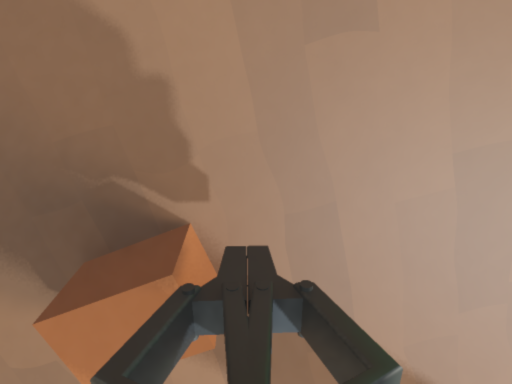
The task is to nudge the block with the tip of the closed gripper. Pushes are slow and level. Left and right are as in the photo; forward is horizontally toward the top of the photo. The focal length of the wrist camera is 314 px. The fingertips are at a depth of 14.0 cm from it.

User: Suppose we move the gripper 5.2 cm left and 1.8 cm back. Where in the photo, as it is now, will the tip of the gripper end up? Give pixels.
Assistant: (135, 295)

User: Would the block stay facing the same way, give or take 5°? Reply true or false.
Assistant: false

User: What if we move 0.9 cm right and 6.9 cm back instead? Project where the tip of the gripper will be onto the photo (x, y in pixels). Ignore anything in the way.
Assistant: (266, 371)

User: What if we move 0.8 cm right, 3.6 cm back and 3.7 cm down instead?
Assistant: (259, 276)
